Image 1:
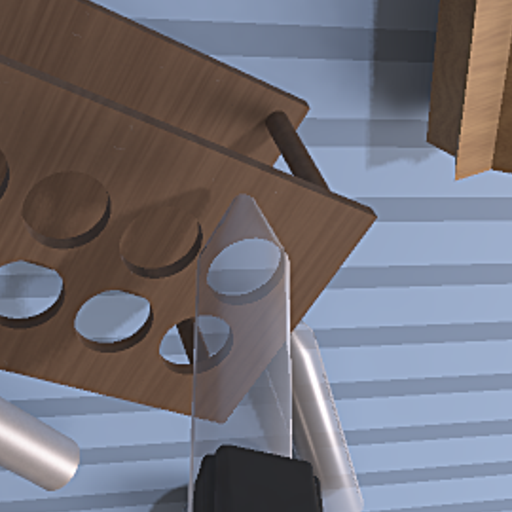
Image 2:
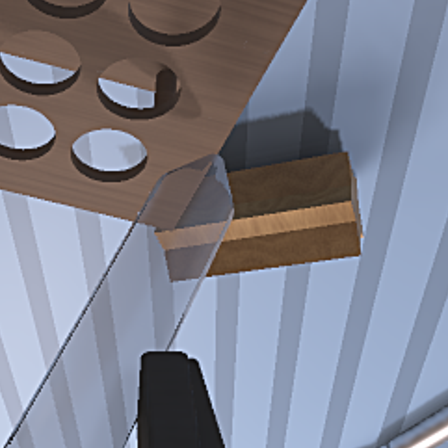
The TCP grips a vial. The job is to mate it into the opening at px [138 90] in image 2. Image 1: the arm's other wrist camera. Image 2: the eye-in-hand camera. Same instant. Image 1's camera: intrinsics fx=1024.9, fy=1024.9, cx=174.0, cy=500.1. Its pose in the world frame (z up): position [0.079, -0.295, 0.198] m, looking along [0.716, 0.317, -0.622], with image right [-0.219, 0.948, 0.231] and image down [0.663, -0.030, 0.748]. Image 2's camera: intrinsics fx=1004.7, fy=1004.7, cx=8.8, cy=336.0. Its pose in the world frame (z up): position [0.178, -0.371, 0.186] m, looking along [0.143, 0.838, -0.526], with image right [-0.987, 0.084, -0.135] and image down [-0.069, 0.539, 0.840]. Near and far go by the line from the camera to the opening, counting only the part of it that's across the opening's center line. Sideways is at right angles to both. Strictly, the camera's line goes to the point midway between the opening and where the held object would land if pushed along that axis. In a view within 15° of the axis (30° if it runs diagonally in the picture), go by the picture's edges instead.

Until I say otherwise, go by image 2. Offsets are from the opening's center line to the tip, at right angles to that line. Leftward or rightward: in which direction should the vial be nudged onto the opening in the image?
Leftward

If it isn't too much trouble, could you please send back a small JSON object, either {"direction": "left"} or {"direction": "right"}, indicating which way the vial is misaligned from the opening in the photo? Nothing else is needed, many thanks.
{"direction": "right"}

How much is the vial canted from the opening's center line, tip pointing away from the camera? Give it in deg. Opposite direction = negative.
13

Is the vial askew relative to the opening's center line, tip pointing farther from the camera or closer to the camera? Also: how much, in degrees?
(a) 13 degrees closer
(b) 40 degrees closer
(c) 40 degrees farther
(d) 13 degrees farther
d

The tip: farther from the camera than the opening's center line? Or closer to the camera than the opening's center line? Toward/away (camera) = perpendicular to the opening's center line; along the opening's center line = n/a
farther

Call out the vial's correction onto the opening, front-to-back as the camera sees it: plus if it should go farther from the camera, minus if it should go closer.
-9.7 mm

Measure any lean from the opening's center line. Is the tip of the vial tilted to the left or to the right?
The tip is tilted to the right.

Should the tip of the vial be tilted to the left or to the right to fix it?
The tip should be tilted to the left.
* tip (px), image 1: (243, 202)
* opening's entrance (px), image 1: (161, 243)
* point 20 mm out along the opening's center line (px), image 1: (187, 312)
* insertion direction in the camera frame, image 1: [-0.23, -0.75, 0.62]
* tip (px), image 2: (214, 162)
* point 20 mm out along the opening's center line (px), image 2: (131, 170)
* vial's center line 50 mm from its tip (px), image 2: (123, 336)
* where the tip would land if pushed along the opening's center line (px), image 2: (215, 129)
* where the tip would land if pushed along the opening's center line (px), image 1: (230, 174)
